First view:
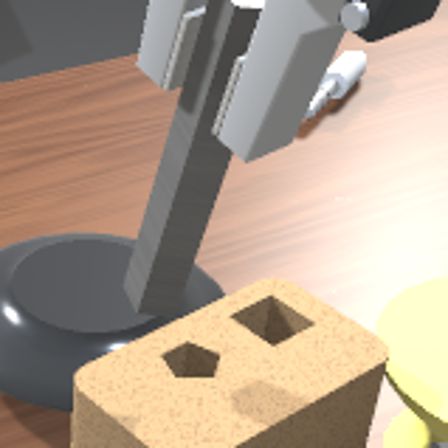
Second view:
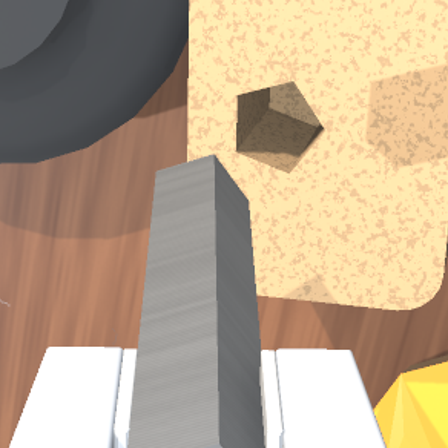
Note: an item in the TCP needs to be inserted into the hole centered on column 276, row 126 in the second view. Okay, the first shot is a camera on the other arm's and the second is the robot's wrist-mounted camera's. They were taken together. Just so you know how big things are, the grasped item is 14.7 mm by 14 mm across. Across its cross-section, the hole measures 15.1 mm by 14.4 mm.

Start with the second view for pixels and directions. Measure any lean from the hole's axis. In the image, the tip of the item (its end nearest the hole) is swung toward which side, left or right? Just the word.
left
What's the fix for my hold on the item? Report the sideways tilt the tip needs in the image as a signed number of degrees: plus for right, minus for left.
14°
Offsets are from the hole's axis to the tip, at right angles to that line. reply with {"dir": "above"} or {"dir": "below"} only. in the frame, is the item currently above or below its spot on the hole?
{"dir": "below"}
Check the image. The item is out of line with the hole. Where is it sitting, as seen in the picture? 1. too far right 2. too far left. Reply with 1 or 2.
2
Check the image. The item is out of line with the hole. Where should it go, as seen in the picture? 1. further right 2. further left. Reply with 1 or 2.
1
